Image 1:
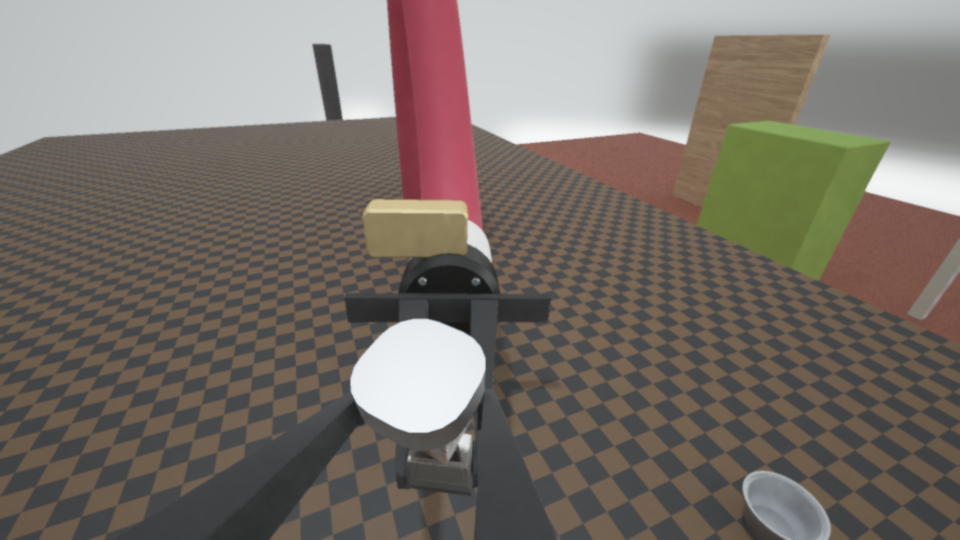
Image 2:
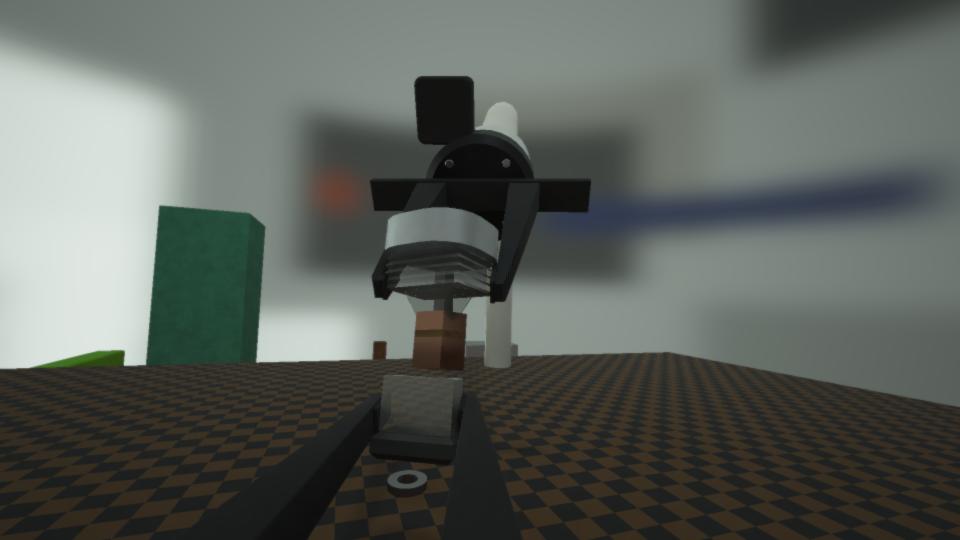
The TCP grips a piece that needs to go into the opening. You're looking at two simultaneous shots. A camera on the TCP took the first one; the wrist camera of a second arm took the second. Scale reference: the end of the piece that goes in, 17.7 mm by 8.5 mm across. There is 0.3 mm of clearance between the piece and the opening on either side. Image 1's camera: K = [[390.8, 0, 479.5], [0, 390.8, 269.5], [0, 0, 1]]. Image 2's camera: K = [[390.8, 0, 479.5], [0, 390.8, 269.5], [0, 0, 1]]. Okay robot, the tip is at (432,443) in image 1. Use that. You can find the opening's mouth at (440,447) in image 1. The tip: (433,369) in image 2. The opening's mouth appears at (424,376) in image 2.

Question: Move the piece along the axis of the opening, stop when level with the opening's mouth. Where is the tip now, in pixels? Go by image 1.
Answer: (433,446)

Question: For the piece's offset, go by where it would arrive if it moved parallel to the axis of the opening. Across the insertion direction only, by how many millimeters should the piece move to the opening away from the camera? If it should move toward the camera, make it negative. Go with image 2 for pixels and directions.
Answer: +0.7 mm

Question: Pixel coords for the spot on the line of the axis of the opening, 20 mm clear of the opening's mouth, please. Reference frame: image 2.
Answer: (429,314)

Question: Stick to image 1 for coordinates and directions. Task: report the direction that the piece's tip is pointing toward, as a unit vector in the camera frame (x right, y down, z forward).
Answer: [0.00, 0.75, 0.66]

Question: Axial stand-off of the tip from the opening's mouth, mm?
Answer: 2.3 mm

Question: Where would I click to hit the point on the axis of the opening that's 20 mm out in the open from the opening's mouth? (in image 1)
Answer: (436,420)

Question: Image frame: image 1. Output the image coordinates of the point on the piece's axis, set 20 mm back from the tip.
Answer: (427,416)

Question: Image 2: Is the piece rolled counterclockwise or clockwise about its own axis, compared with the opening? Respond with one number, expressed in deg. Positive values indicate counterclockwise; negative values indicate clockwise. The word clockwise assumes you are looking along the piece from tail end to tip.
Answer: -21

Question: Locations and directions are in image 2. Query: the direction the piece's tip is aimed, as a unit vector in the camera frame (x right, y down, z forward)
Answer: [-0.05, 0.97, -0.25]

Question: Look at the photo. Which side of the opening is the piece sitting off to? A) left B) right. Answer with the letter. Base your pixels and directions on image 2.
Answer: B

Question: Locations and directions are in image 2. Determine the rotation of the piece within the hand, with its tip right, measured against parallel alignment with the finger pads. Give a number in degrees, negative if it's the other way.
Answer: 0

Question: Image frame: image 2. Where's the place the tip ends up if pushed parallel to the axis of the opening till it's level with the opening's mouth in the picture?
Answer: (432,377)

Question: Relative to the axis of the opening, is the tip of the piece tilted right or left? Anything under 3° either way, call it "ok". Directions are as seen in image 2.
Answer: ok

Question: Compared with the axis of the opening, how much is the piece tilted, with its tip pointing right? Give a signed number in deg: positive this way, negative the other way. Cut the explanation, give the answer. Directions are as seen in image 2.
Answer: 0

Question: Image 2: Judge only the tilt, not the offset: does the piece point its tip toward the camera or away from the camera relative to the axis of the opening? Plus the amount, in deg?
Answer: 0°
